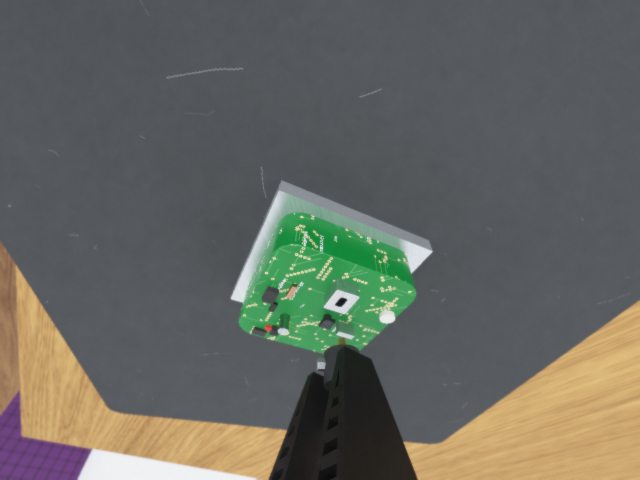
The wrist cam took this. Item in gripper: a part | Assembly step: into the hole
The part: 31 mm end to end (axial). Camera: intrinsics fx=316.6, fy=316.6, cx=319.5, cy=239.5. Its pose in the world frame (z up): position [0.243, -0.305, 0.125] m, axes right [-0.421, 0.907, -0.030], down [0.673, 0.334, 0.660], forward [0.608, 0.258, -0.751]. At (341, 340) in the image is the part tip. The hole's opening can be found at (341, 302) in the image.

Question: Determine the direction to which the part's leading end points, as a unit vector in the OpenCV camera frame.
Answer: [0.01, -0.75, 0.67]
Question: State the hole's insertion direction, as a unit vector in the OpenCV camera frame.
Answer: [0.03, -0.66, 0.75]
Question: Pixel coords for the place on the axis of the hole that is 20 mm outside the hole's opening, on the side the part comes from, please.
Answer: (342, 343)
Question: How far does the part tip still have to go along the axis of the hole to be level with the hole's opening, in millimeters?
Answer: 16.8 mm
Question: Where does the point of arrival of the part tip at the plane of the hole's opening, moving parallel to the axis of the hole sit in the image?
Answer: (340, 306)
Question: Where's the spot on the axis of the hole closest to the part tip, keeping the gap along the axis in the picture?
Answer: (342, 335)
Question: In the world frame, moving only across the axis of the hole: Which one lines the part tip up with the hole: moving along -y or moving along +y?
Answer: -y
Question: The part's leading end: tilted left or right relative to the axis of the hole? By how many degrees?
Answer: 1° left
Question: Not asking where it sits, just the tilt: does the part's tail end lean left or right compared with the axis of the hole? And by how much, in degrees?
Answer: 1° right
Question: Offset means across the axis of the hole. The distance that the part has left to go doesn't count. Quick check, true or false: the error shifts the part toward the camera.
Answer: False
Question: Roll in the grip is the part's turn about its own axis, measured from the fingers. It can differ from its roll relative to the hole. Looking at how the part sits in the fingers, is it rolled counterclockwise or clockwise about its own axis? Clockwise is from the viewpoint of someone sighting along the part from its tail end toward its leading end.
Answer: Counterclockwise
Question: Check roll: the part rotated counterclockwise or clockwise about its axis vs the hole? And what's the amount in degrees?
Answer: Can't tell exactly from this view: probably between 7° counterclockwise and 35° counterclockwise. A closer look or another angle would help.
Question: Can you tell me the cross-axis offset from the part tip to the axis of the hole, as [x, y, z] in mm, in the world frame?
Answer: [-3.1, -1.2, 0.0]
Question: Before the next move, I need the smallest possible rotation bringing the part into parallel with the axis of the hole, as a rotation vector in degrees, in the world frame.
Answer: [4, -6, 0]
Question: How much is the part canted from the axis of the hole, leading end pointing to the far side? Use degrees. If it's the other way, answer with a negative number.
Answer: -7
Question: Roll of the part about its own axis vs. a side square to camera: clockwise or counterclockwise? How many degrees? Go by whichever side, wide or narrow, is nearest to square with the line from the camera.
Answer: Unclear from this view: probably between 32° clockwise and 4° clockwise. A closer look or another angle would help.
